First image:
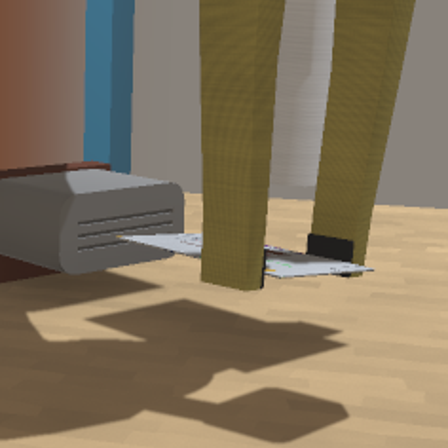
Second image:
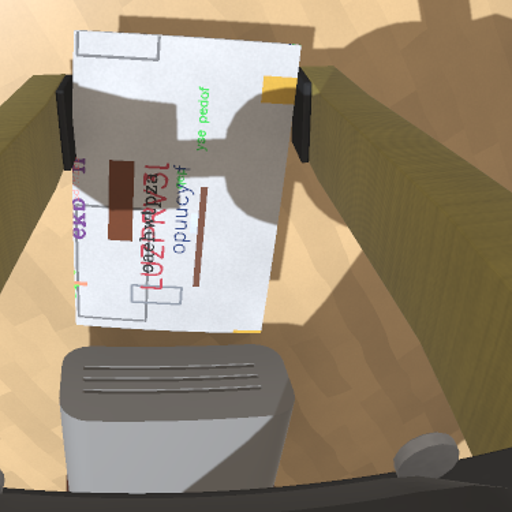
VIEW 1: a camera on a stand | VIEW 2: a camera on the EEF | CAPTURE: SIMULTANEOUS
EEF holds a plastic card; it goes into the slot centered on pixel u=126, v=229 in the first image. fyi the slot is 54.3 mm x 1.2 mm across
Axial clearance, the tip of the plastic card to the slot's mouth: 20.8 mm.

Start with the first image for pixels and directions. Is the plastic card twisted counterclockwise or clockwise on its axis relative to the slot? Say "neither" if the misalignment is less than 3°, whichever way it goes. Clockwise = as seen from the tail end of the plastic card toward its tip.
Clockwise

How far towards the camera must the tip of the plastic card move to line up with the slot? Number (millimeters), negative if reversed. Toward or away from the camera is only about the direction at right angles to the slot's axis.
+1.7

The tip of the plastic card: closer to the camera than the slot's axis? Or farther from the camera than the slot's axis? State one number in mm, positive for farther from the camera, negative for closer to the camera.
+1.7

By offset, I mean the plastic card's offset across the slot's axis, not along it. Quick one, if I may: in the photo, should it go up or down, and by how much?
Down, 1.0 mm
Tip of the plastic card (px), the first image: (163, 235)
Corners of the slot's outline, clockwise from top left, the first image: (80, 234), (170, 221), (170, 224), (80, 237)
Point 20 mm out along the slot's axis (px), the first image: (159, 236)
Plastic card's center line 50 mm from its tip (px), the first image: (254, 256)
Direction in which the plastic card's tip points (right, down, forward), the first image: [-0.63, -0.17, 0.76]
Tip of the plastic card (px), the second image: (168, 330)
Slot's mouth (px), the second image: (171, 379)
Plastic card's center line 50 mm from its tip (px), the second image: (178, 176)
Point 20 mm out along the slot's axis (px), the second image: (174, 331)
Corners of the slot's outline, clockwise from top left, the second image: (87, 377), (253, 374), (254, 377), (87, 380)
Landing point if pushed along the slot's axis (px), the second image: (165, 380)
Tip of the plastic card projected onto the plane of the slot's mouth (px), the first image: (130, 227)
